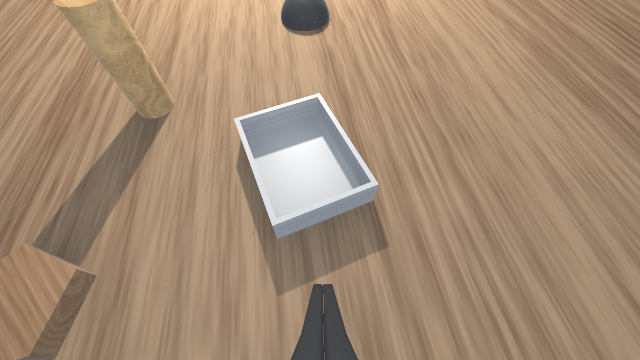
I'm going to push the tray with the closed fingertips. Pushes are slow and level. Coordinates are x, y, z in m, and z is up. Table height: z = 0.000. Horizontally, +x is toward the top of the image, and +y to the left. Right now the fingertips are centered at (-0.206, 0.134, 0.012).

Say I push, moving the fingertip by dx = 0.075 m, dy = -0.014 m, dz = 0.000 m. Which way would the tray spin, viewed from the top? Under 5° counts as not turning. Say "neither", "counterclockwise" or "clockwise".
counterclockwise
